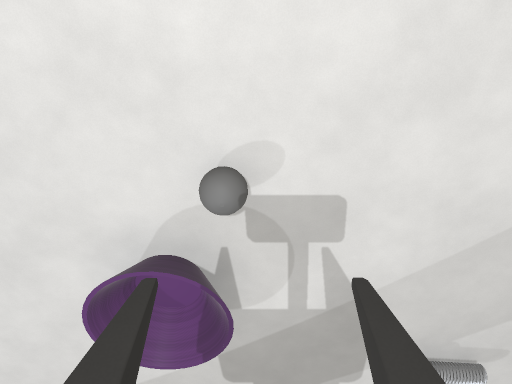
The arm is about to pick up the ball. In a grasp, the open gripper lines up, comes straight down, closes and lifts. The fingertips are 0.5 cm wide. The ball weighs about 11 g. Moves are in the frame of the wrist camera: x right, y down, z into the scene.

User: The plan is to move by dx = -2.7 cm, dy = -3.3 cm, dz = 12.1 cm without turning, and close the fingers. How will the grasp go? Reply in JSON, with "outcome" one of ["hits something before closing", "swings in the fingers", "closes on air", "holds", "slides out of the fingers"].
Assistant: {"outcome": "holds"}
